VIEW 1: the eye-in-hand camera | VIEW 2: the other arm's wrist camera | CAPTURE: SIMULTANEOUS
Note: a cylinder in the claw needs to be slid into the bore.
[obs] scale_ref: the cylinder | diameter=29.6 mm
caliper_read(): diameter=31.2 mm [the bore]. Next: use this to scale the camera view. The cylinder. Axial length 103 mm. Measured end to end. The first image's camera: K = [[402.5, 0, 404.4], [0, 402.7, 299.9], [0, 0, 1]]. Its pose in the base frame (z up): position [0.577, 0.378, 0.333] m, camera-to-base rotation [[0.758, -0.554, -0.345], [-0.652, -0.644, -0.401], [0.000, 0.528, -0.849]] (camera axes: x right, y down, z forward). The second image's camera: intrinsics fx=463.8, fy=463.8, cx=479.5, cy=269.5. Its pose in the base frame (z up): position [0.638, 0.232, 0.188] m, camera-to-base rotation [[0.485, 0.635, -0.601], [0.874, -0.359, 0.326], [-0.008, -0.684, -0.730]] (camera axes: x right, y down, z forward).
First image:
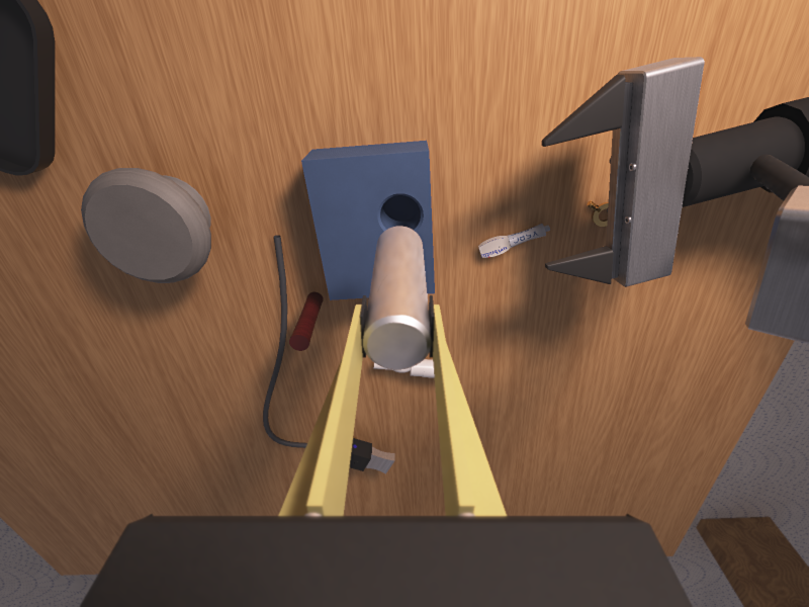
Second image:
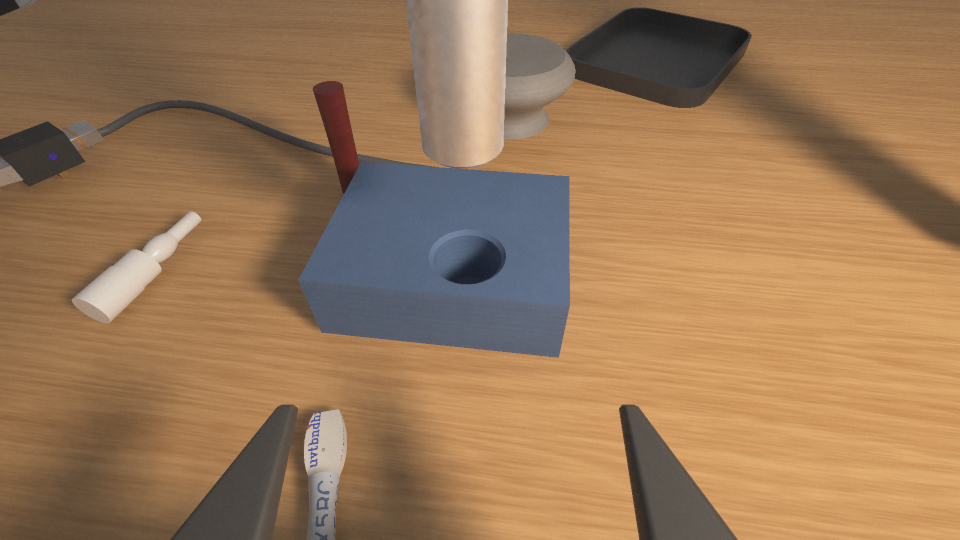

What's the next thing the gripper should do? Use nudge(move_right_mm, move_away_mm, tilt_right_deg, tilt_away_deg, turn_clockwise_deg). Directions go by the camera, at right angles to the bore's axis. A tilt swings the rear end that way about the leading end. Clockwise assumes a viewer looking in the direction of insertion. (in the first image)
nudge(0.0, 0.0, 0, 0, 0)
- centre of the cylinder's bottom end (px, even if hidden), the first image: [399, 246]
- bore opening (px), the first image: [400, 216]
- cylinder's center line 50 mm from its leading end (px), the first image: [398, 285]
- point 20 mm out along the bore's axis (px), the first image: [400, 226]
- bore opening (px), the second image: [467, 255]
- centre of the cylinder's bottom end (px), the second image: [463, 148]
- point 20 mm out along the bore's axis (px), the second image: [465, 222]
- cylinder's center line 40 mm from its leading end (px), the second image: [458, 33]
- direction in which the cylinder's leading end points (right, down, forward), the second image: [0.01, 0.68, 0.73]
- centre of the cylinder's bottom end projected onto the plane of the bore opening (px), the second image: [467, 255]
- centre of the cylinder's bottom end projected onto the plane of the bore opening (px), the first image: [400, 216]
